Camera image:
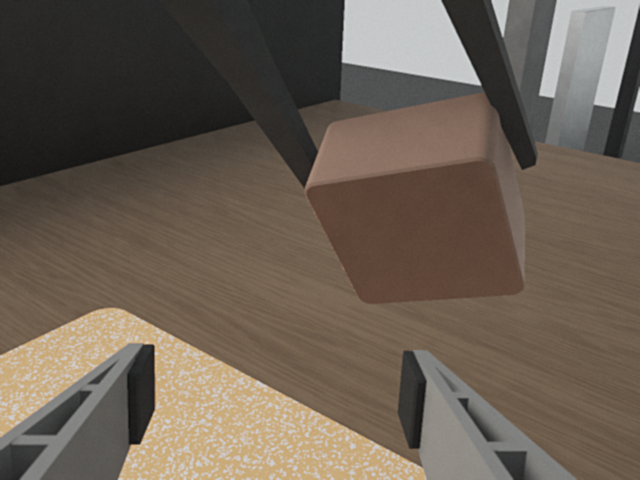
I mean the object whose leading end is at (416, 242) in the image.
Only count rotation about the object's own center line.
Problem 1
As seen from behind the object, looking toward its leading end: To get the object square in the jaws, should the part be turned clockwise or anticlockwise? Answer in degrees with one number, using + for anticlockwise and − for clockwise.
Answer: -15

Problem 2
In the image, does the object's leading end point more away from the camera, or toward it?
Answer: Toward

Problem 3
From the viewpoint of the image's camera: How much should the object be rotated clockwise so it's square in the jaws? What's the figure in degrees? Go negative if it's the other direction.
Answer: -15

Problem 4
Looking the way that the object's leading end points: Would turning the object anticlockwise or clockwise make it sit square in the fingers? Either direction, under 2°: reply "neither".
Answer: Clockwise

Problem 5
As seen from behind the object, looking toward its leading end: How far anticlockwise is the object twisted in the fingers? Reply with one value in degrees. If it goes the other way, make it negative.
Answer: 15
